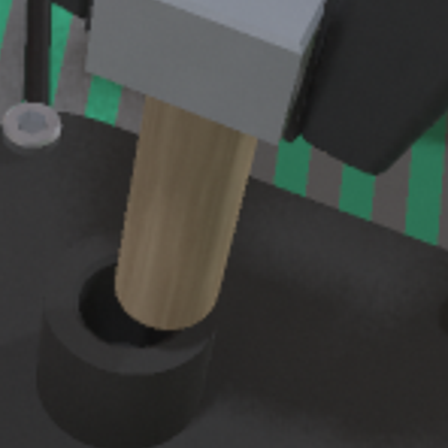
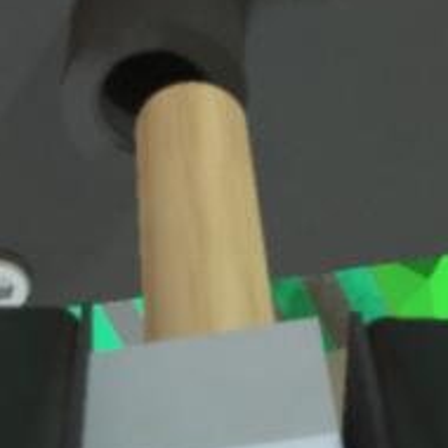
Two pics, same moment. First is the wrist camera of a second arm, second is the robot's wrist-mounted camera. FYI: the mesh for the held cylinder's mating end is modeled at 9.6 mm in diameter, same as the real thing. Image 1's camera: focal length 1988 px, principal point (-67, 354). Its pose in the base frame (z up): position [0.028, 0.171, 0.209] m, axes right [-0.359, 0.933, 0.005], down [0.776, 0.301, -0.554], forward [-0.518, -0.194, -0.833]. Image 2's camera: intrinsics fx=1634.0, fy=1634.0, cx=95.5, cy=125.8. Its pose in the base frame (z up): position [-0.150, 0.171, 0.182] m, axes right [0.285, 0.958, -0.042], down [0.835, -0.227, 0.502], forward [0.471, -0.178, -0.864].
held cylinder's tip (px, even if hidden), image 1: (165, 288)
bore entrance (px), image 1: (131, 300)
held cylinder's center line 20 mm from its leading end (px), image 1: (192, 164)
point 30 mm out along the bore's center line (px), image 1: (163, 92)
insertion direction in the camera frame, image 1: [-0.01, 0.55, 0.83]
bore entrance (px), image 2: (154, 104)
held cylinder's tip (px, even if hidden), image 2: (190, 126)
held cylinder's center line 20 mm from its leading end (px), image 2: (203, 267)
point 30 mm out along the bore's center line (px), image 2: (150, 302)
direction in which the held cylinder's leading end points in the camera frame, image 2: [0.00, -0.54, 0.84]
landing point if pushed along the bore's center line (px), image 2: (190, 101)
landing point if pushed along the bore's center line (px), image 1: (161, 315)
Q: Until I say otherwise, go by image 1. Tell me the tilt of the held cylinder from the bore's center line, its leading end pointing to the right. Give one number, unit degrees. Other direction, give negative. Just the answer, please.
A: -1
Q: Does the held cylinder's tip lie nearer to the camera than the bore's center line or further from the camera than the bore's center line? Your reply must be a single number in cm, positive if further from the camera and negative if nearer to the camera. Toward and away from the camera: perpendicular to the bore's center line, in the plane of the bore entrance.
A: -0.11
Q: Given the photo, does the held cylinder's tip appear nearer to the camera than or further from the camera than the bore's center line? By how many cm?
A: 0.11 cm nearer
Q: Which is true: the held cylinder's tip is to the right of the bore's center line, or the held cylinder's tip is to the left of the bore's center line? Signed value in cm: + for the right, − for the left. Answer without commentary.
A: +0.30
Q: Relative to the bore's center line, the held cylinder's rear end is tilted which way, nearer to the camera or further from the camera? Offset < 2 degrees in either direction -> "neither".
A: nearer
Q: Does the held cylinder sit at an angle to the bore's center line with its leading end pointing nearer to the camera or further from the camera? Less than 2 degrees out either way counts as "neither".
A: further
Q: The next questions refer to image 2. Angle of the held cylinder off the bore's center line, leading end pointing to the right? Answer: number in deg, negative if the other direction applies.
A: -2
